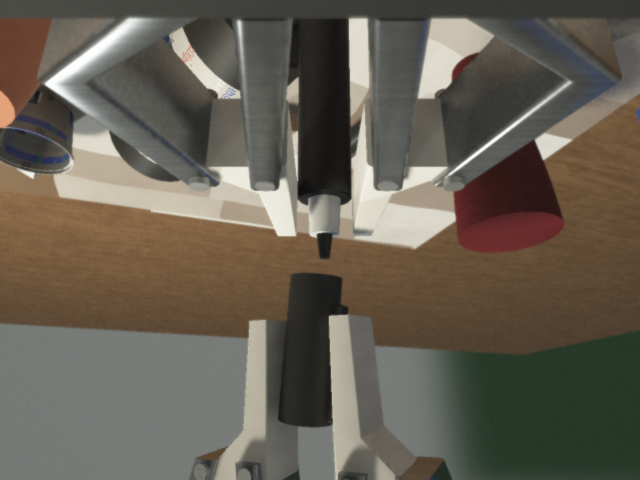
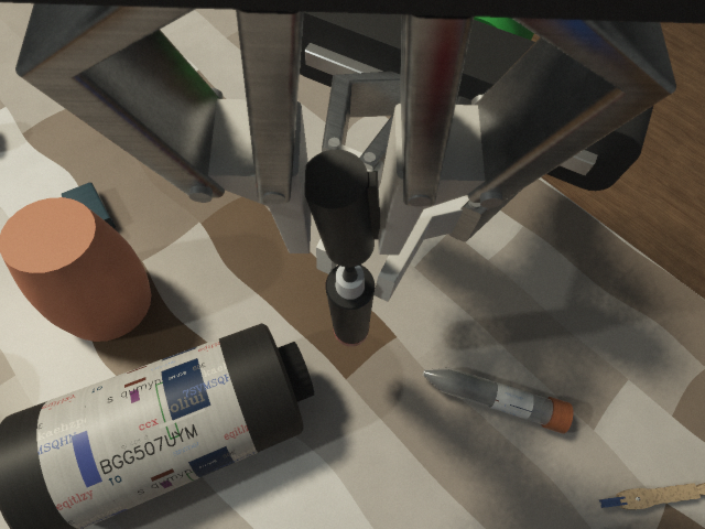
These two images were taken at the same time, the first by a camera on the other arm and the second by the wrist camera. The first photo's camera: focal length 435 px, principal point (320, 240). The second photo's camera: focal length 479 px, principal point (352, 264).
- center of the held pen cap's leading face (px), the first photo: (316, 276)
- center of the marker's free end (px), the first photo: (324, 258)
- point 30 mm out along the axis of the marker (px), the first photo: (324, 353)
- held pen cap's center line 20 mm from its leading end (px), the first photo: (311, 342)
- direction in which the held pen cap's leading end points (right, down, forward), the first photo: [0.07, -0.98, 0.20]
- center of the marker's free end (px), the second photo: (349, 268)
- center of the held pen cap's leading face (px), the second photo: (349, 244)
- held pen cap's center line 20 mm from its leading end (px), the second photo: (343, 217)
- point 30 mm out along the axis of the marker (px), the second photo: (348, 232)
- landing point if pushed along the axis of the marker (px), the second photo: (349, 251)
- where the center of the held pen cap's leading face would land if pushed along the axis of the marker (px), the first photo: (316, 255)

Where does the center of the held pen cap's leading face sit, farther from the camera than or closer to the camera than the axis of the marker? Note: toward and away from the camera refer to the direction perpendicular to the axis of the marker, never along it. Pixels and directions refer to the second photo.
farther

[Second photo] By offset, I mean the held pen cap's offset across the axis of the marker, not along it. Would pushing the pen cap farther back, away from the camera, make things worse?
Yes

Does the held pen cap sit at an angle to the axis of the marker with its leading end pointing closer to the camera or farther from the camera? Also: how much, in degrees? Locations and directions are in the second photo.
0.5° closer
